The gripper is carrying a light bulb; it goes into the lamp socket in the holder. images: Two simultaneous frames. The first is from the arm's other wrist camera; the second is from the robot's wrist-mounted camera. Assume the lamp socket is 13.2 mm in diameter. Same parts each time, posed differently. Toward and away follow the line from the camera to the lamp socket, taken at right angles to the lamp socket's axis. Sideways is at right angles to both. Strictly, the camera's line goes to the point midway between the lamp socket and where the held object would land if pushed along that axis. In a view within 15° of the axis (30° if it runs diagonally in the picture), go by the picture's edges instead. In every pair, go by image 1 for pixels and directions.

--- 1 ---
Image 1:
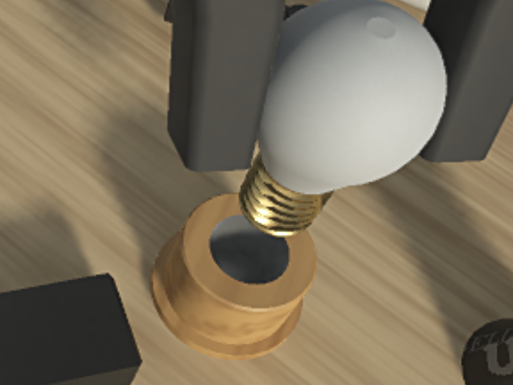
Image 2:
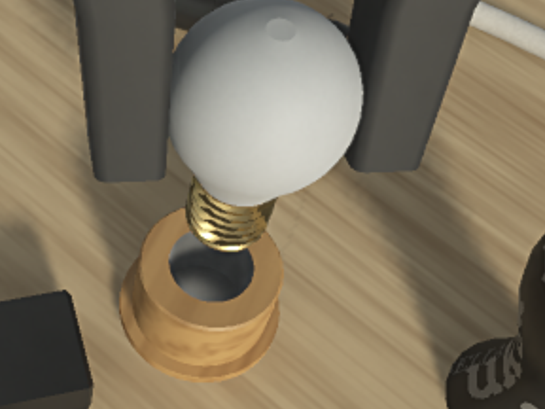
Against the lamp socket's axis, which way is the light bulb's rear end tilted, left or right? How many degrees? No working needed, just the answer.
0.0°
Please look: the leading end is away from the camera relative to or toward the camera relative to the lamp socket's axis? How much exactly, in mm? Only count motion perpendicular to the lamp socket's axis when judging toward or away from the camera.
0 mm
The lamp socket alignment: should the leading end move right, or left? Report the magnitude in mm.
0 mm

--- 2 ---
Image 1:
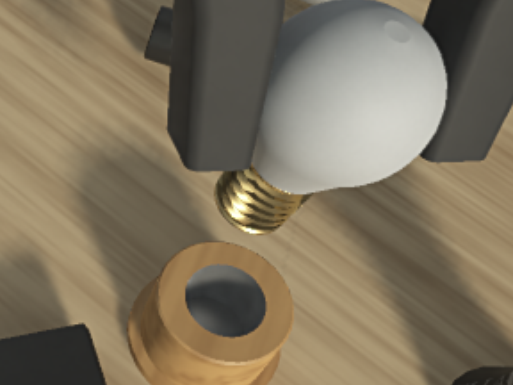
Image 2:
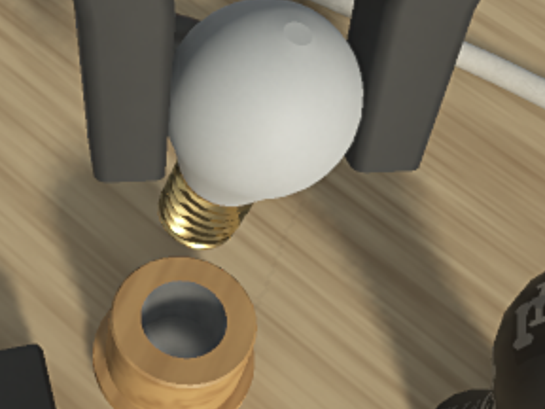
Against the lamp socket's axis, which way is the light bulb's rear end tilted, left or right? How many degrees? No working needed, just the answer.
Right, 8.1°
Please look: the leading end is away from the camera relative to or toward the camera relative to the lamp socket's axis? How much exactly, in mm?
Away, 7 mm
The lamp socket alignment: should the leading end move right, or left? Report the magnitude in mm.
Right, 4 mm

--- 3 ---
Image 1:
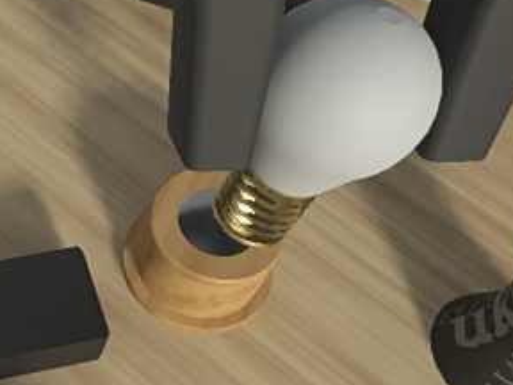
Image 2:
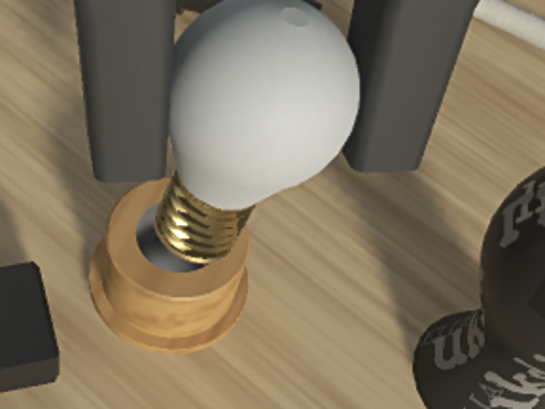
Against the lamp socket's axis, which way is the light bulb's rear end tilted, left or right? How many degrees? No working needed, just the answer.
Right, 4.6°
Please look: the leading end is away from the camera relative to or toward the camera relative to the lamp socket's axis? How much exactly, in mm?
Toward, 6 mm
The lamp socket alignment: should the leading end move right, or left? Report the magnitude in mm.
Left, 4 mm

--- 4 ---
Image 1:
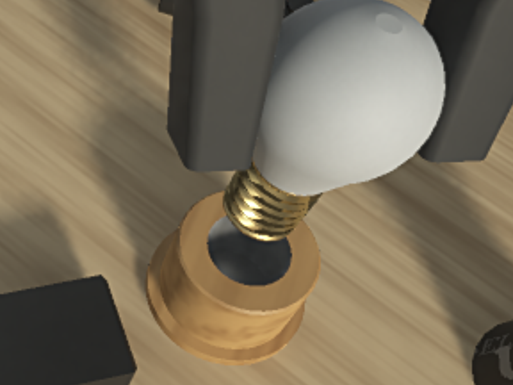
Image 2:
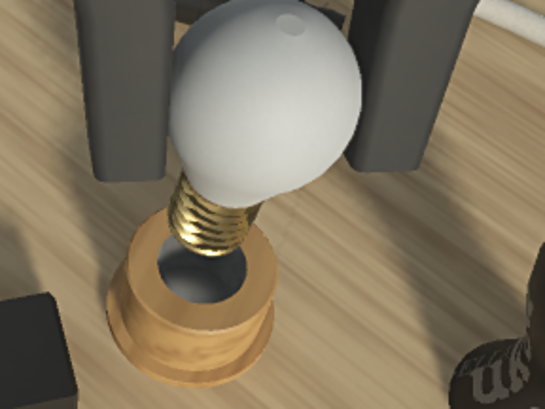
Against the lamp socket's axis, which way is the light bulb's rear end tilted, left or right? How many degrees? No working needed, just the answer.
Right, 3.5°
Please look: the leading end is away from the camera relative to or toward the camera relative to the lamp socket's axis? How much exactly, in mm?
Away, 2 mm
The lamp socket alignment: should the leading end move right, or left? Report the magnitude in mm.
Right, 2 mm

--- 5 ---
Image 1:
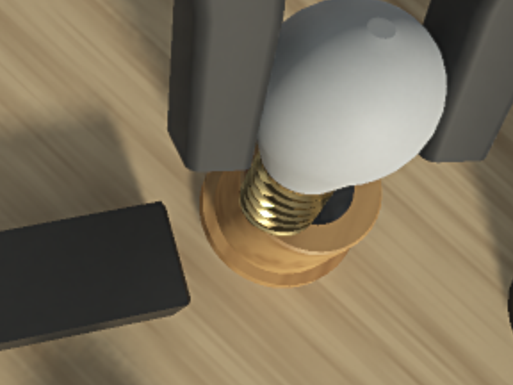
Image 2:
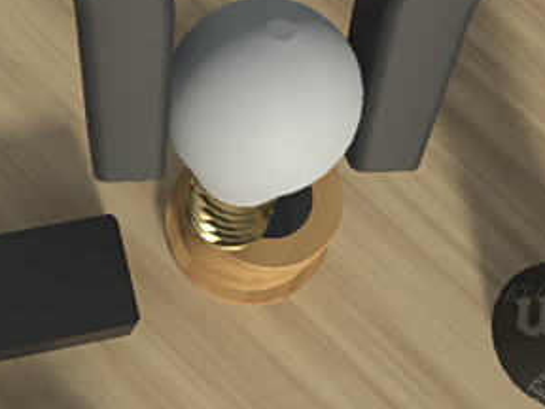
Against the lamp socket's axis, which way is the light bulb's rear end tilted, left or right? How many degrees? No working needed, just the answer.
Left, 1.5°
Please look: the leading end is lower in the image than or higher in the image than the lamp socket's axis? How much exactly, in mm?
Lower, 4 mm
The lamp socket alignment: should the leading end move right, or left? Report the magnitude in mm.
Right, 7 mm
